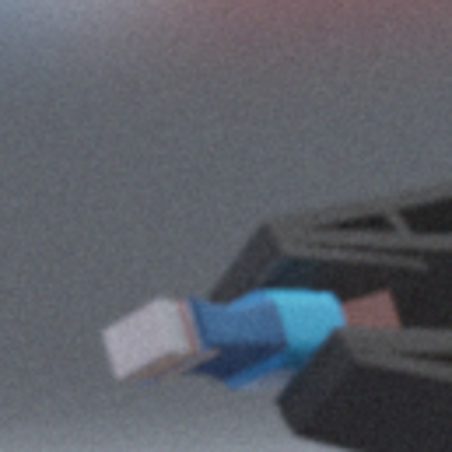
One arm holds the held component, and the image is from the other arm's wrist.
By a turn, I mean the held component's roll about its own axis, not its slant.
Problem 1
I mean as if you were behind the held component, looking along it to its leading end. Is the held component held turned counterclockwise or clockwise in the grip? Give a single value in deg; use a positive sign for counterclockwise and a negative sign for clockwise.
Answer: 21

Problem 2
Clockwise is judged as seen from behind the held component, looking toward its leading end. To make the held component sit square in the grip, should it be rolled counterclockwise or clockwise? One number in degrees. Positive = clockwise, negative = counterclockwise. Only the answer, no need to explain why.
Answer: 21

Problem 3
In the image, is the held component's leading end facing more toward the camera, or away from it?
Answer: toward

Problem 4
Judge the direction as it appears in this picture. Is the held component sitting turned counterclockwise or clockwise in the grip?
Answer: clockwise
